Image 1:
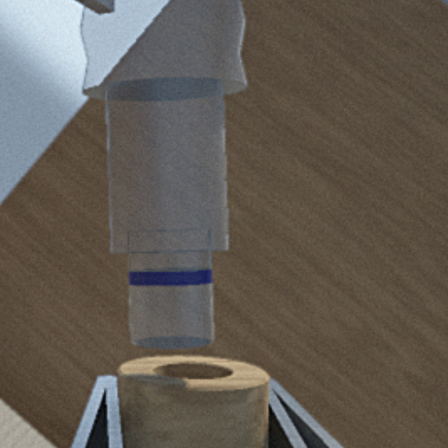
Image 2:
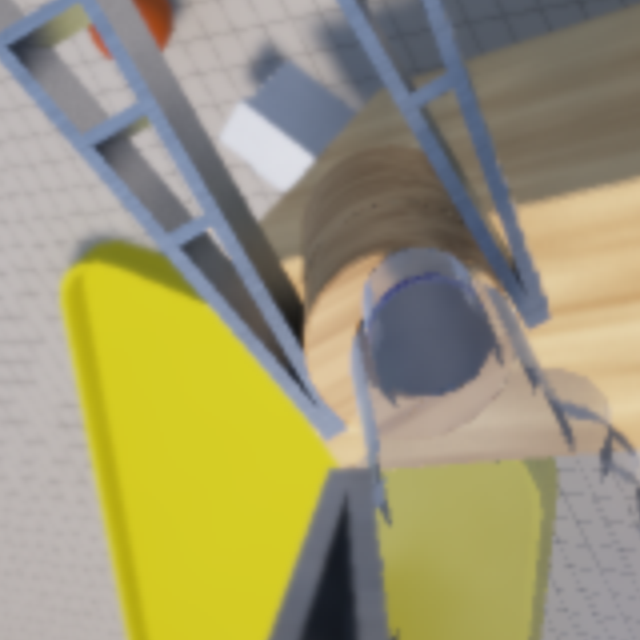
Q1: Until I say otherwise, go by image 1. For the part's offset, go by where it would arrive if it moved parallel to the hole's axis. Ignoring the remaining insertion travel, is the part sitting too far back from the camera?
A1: No.
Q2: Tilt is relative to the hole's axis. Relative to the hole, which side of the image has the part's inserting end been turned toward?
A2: Right
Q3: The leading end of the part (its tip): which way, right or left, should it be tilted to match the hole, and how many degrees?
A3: Left, 2.6°
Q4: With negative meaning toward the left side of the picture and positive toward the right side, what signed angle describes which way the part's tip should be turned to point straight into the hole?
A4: -2.6°
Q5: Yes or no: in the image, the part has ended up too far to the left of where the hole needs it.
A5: Yes
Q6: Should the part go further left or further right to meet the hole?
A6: right
